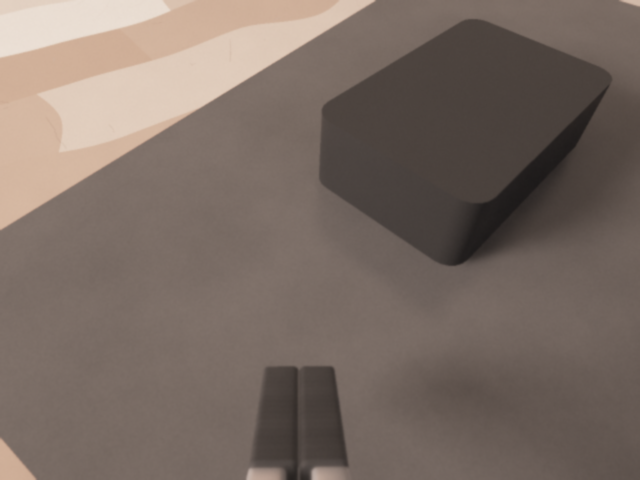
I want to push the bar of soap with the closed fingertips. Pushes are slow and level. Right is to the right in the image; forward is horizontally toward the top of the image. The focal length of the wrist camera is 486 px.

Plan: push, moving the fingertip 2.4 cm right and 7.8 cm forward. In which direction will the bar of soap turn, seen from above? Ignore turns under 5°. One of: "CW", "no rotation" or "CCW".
CW

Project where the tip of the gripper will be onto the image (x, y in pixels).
[387, 137]

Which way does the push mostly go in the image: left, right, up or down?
up

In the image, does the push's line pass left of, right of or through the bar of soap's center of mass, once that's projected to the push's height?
Left of it

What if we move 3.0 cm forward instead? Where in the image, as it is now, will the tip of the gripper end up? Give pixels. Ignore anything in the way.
[302, 262]
